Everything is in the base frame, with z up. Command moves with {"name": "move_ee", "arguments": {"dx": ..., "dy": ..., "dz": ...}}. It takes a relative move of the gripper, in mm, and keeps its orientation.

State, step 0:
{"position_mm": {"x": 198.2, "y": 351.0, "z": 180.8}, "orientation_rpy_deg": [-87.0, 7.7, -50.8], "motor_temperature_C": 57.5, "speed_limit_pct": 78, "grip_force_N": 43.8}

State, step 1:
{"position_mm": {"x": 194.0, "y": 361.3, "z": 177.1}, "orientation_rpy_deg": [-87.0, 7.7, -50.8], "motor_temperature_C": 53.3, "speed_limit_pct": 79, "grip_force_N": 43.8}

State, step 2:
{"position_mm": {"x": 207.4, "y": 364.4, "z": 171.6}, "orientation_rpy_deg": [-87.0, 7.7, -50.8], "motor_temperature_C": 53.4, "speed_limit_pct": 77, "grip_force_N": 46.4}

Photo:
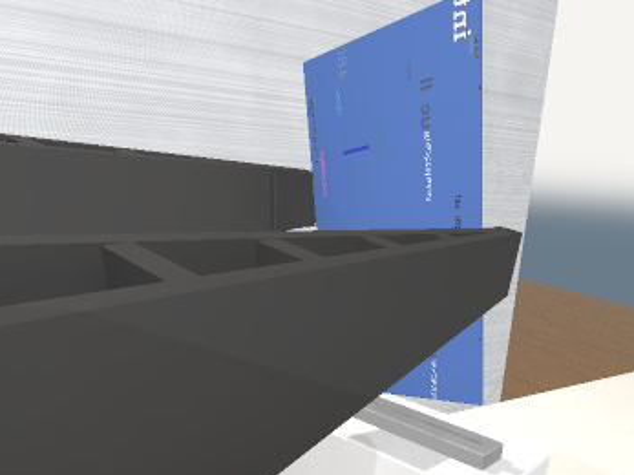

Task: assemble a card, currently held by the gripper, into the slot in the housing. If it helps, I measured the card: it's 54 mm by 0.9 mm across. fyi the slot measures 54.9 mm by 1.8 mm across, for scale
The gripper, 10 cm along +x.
{"name": "move_ee", "arguments": {"dx": 100.0, "dy": 0.0, "dz": 0.0}}
